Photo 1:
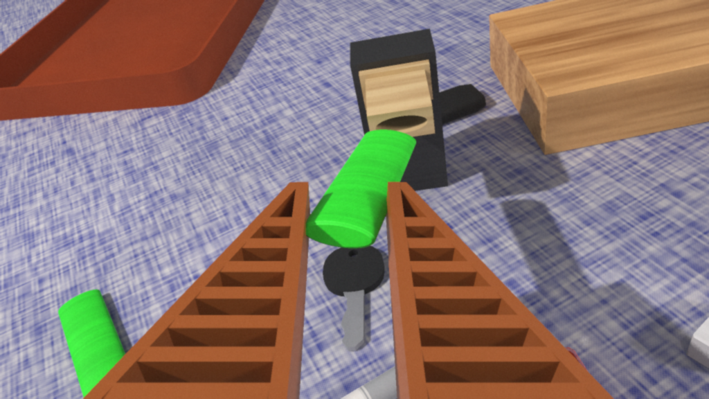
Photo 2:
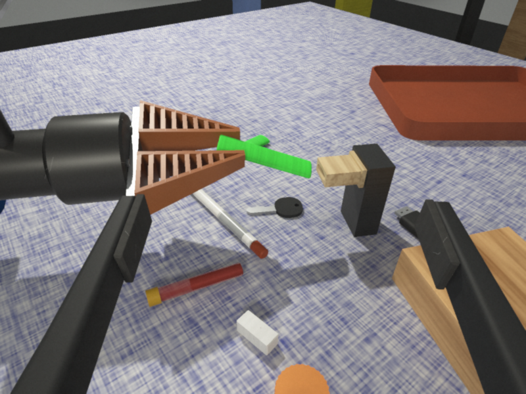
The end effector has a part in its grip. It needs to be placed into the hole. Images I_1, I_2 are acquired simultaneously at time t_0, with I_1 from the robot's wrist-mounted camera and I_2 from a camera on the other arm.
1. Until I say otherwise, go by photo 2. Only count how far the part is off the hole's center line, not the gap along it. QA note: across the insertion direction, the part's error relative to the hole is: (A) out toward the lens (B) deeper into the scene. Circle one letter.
B
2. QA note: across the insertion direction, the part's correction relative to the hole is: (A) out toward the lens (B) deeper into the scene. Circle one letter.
A
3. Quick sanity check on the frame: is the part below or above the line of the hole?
Above
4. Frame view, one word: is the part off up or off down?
up
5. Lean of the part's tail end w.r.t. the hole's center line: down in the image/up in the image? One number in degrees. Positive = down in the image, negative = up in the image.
-21
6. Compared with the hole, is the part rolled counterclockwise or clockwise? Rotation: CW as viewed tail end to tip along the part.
clockwise
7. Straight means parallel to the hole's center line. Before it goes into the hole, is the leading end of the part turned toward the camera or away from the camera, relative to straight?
away
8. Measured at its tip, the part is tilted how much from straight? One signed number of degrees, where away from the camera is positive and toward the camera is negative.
+2°
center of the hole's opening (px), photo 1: [401, 124]
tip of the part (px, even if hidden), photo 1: [390, 138]
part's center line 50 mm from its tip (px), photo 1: [356, 199]
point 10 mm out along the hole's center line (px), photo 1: [403, 141]
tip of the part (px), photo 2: [310, 170]
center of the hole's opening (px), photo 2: [321, 172]
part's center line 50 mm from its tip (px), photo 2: [245, 150]
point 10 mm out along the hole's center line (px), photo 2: [307, 173]
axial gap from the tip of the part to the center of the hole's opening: 7.0 mm
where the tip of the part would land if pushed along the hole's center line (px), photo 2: [319, 169]
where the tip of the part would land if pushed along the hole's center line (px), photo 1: [389, 127]
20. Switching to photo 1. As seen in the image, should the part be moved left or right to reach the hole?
Right
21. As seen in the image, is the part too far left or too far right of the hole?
Too far left
